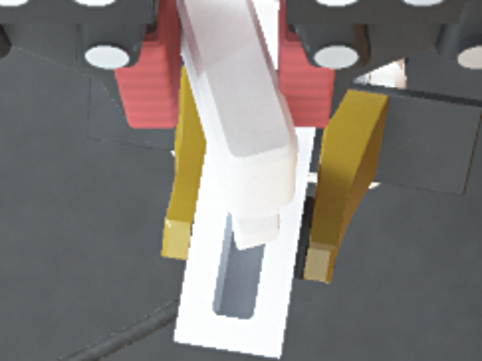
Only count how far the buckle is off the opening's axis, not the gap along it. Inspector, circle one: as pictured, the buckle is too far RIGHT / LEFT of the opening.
Left
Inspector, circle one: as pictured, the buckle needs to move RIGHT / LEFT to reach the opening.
Right
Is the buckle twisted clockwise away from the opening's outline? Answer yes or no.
No
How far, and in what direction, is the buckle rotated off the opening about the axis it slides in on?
25 degrees counterclockwise
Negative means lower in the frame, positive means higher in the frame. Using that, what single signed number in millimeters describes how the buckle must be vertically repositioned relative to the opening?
-7.6 mm
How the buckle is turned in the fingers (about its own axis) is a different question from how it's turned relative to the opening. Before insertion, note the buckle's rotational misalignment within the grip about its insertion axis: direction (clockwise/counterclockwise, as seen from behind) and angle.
Counterclockwise, 16°
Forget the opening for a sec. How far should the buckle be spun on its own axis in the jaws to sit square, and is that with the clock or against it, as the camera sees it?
16 degrees with the clock
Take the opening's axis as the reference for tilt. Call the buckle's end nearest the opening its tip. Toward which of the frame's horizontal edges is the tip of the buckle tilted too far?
Toward the bottom edge
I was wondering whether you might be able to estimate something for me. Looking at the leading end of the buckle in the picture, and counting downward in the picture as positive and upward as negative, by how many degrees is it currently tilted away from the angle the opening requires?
+15°
